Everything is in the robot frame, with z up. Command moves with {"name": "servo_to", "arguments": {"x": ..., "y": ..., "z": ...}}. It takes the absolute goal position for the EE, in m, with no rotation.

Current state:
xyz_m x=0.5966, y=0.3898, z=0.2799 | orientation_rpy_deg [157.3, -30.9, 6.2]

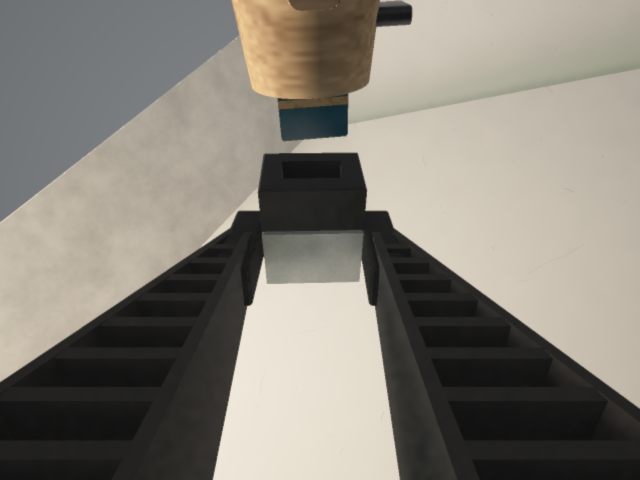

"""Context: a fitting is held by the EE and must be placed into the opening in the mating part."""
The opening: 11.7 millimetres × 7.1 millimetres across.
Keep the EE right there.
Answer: {"name": "servo_to", "arguments": {"x": 0.5966, "y": 0.3898, "z": 0.2799}}
